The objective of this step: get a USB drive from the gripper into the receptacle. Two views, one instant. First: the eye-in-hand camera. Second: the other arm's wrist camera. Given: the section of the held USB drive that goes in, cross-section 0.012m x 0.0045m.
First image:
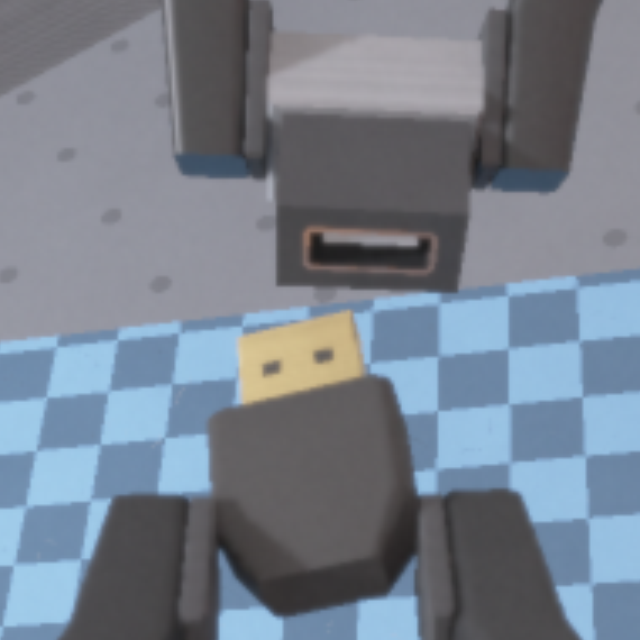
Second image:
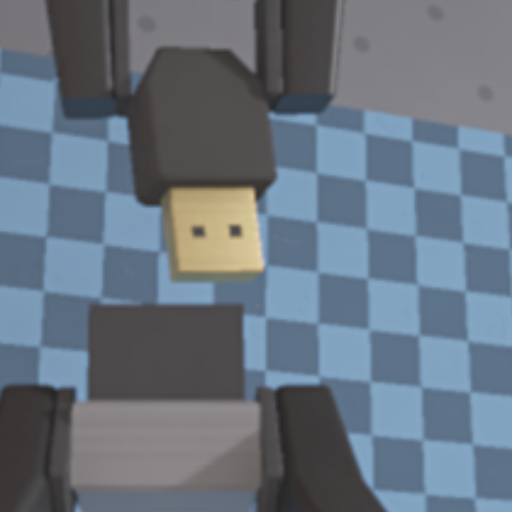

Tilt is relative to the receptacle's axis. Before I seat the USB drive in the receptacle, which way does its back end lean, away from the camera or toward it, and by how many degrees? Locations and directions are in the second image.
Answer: Toward the camera, by 7 degrees.

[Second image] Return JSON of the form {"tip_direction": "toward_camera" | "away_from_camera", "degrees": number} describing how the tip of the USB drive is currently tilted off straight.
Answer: {"tip_direction": "away_from_camera", "degrees": 7}

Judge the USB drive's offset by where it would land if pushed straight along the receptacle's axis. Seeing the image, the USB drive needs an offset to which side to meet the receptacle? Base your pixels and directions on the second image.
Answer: The left

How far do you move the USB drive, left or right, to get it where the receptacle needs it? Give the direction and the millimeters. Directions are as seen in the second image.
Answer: 7 mm left

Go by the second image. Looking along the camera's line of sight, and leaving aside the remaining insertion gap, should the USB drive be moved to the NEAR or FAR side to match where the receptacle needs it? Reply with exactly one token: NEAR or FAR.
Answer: NEAR

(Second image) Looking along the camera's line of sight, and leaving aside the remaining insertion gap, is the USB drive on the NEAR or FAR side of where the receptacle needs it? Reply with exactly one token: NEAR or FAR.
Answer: FAR

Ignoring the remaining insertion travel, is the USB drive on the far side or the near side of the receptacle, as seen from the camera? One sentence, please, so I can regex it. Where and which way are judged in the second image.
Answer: It is on the far side.

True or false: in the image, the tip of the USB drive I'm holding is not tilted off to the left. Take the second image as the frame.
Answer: True

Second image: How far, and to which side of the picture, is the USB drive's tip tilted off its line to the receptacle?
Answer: 6° to the right
